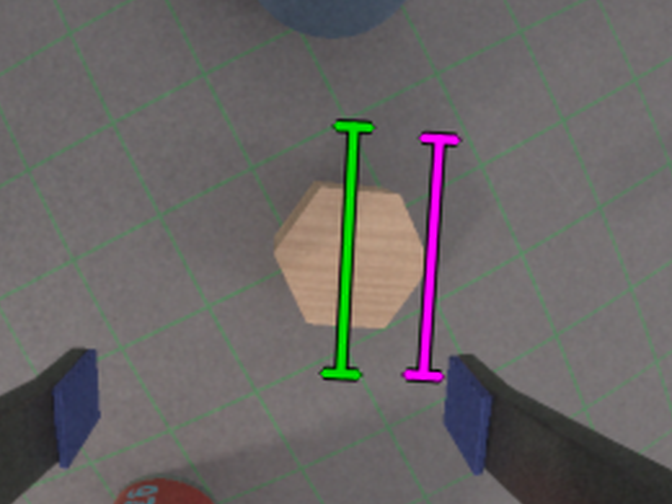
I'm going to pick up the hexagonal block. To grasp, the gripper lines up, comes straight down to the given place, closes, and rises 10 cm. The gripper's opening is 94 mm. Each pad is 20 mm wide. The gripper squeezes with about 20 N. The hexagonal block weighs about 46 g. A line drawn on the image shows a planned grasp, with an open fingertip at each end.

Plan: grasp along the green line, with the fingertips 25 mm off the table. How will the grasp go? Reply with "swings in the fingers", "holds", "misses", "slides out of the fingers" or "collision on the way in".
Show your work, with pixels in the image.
Open fingertips: (340, 373) and (353, 126)
Way in: clear.
The fingers overlap it by 14 mm from their tips.
Width at the pads: 48 mm
Once gripped, the pads press on it head-on.
Weight: about 46 g
Center of mass: (347, 250), 0 mm horizontally from the middle of where it's gripped
The pads can hold that.
Answer: holds
